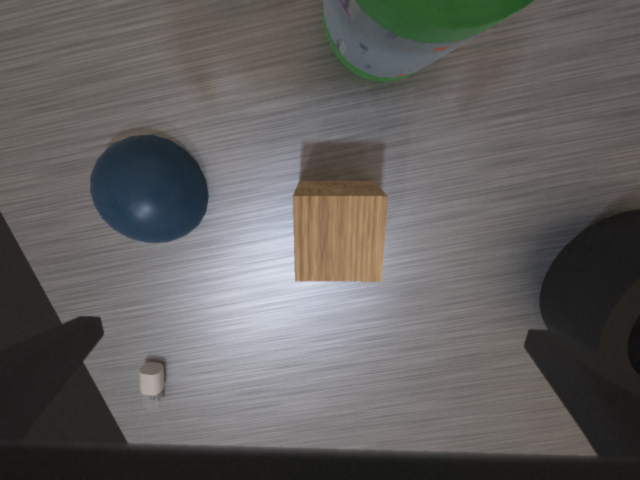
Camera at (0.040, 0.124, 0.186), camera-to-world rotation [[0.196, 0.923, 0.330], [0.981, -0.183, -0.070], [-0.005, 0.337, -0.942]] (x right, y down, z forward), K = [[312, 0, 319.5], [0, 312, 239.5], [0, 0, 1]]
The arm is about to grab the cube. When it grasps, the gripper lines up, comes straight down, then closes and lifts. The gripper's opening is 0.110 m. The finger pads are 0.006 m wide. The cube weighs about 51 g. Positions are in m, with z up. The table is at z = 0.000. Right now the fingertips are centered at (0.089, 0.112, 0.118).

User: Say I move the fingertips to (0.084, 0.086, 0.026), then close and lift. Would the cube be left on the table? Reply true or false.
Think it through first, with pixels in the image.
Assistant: Open fingertips: (166, 224) and (370, 230)
Their height above the table: 0.026 m
Way in: a finger hits the cube at (376, 237).
Answer: true

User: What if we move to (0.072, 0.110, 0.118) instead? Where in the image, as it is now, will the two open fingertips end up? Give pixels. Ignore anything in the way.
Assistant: (63, 268) and (517, 282)

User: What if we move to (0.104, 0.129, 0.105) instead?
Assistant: (200, 333) and (551, 343)

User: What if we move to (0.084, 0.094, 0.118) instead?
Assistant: (27, 321) and (452, 333)

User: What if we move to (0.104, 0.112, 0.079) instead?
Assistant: (184, 298) and (463, 306)

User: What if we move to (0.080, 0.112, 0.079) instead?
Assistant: (162, 241) and (461, 251)

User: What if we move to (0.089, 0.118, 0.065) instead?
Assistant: (197, 247) and (460, 255)
